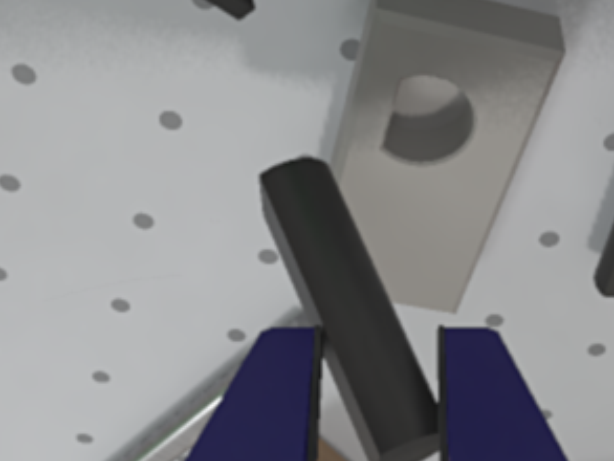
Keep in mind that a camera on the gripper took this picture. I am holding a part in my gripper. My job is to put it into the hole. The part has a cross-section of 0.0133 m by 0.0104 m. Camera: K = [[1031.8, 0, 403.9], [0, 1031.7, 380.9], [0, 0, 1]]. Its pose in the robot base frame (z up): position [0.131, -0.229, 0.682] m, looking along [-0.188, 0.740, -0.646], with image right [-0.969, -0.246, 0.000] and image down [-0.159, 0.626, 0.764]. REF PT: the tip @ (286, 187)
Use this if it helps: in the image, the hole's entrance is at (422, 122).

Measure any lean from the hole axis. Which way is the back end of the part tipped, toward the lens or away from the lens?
Away from the lens
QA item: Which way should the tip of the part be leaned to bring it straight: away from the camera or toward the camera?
The tip should be leaned 20° away from the camera.
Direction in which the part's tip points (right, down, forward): [-0.39, -0.87, 0.29]
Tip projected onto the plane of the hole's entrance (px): (293, 125)
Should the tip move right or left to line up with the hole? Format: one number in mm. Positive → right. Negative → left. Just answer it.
18.9
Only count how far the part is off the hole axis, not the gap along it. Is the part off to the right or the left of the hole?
It's off to the left.
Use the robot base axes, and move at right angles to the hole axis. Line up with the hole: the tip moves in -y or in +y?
-y
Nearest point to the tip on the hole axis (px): (423, 184)
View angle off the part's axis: 61°
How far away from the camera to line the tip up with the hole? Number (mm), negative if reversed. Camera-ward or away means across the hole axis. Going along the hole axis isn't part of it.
-1.9
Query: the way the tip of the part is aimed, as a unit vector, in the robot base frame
[0.46, -0.23, -0.85]
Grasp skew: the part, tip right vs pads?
No
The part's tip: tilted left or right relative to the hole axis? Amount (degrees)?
Left, 25°
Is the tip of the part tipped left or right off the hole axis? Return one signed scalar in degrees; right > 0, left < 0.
-25
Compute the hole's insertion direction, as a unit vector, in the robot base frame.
[0.00, 0.00, -1.00]
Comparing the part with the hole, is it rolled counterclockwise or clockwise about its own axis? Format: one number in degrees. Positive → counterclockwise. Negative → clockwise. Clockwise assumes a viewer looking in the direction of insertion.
14
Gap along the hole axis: 14.2 mm
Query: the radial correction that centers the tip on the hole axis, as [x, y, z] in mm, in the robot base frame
[-18.3, -5.2, 0.0]
